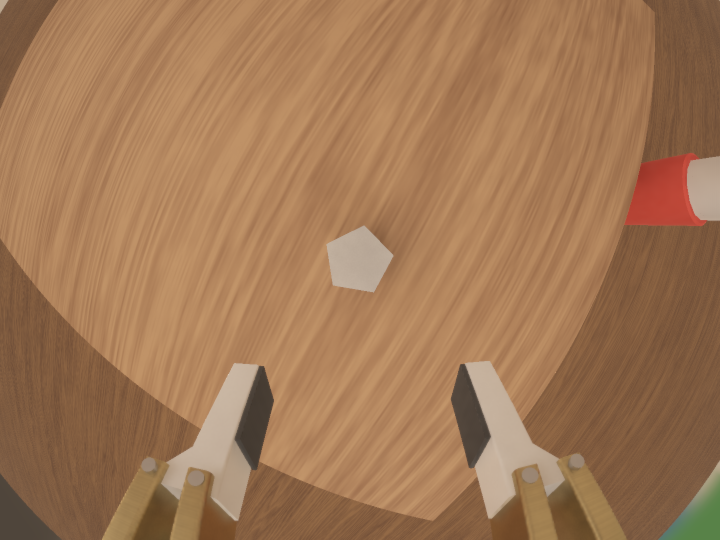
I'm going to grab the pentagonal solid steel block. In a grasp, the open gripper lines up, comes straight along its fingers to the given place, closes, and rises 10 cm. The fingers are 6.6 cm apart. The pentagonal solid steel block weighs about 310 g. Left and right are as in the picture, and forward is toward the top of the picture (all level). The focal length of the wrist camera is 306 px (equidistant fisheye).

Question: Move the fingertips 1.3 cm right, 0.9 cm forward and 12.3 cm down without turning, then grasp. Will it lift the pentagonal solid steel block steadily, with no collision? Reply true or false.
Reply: false
